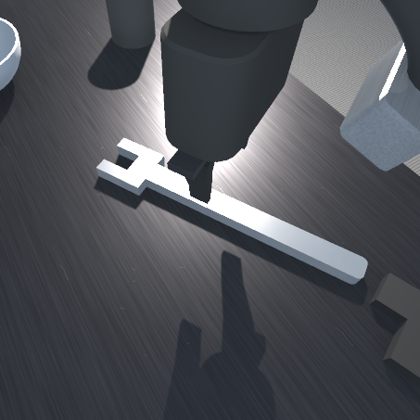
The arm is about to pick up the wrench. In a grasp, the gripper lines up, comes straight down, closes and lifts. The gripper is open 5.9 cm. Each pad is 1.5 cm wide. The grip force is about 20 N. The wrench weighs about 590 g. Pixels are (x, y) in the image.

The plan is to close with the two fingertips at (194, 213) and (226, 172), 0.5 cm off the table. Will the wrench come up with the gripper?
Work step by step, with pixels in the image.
Way in: clear.
The fingers overlap it by 0.7 cm from their tips.
Width at the pads: 2.0 cm
Once gripped, the pads press on it head-on.
Weight: about 590 g
Center of mass: (212, 203), 0.8 cm horizontally from the middle of where it's gripped
The pads can hold that.
Answer: Yes.
